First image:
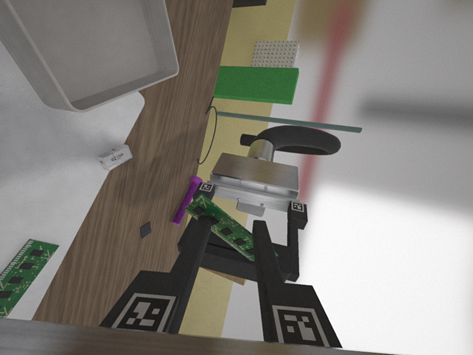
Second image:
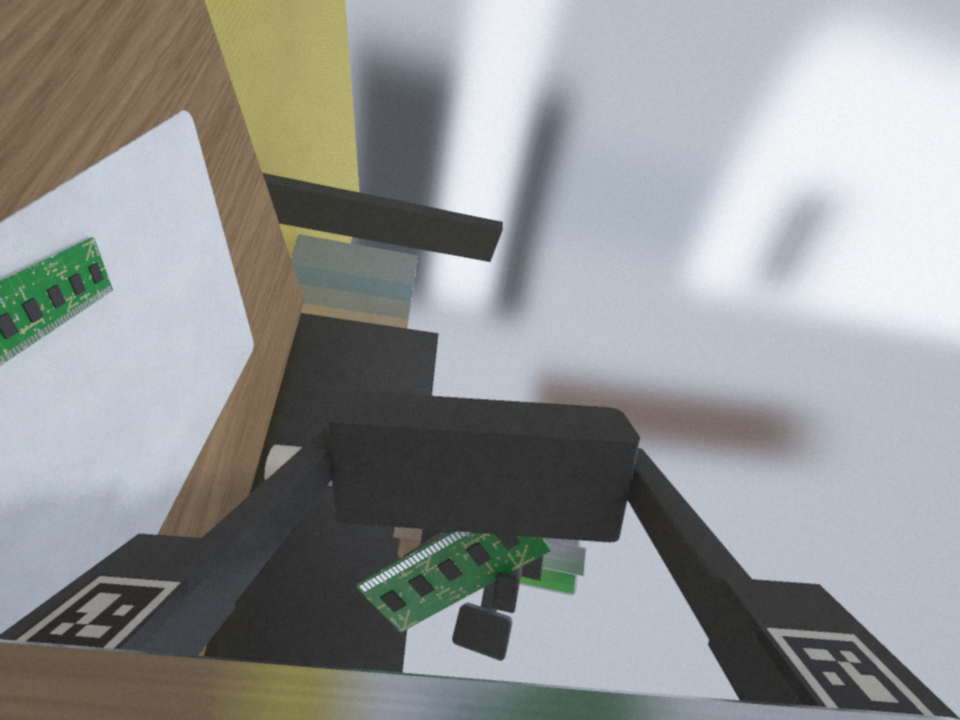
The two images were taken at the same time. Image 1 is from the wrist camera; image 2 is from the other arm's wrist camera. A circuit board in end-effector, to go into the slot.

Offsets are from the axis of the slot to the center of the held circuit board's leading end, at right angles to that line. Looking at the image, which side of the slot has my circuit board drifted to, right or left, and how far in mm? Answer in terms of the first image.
Left, 10 mm
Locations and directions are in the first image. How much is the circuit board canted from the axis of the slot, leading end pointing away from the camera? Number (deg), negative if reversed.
14
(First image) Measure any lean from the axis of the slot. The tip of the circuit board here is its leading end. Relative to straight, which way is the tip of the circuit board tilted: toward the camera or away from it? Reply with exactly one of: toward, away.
away
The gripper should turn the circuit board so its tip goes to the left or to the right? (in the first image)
So the tip goes to the right.
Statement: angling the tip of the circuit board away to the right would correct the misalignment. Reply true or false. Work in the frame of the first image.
true
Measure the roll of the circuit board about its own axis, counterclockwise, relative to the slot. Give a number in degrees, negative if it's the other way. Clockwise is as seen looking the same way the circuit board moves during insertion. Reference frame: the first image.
-9
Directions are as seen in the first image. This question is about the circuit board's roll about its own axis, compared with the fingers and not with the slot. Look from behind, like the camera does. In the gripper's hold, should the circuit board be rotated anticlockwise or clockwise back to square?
It should be rotated anticlockwise by 21 degrees.
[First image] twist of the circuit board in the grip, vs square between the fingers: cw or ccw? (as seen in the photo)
cw
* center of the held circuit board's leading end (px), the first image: (219, 236)
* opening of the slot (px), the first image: (230, 248)
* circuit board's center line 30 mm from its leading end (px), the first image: (239, 227)
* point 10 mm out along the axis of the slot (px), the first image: (230, 244)
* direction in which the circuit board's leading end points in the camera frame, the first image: [-0.56, 0.43, 0.71]
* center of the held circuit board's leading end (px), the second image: (434, 542)
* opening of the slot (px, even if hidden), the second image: (460, 501)
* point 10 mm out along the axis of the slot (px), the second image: (459, 522)
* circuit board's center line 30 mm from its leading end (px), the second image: (471, 587)
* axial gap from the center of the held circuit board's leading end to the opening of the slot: 22 mm
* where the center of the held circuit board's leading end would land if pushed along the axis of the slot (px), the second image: (434, 497)
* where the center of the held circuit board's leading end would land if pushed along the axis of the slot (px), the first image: (219, 247)
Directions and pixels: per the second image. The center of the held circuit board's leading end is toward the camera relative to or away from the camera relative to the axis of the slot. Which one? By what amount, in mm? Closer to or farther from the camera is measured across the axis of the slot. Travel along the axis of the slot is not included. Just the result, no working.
away, 2 mm
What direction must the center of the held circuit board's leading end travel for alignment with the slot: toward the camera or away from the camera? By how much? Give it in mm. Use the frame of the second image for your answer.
toward, 2 mm
